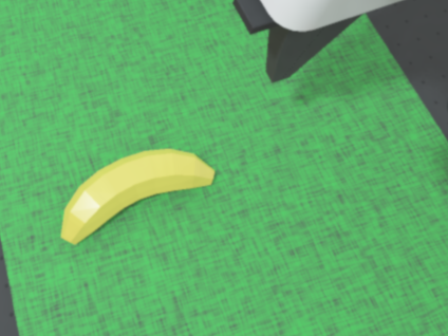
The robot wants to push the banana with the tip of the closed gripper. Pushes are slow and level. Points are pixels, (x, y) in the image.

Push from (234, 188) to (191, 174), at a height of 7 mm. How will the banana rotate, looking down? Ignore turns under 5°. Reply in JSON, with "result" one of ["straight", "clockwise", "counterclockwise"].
{"result": "counterclockwise"}
